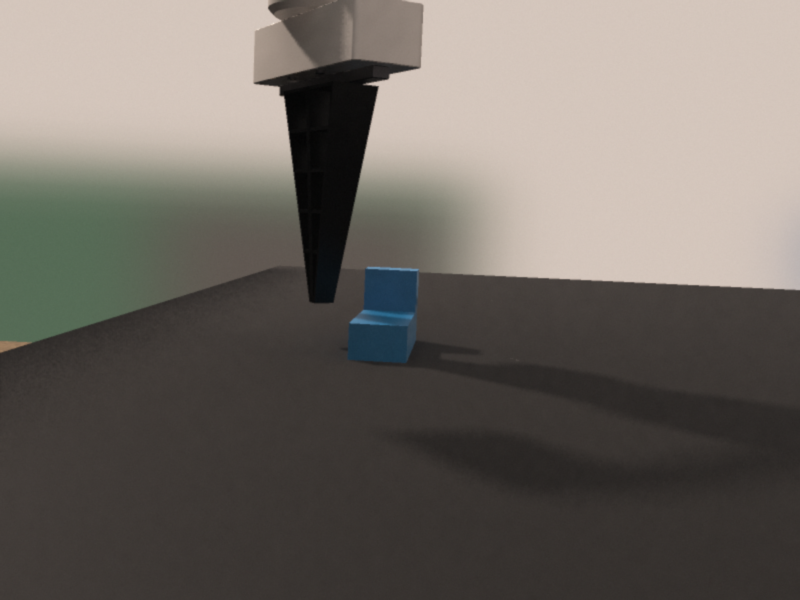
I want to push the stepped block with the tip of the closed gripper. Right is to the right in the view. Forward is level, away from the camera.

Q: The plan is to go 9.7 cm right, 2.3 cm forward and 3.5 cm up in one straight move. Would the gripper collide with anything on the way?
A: Yes
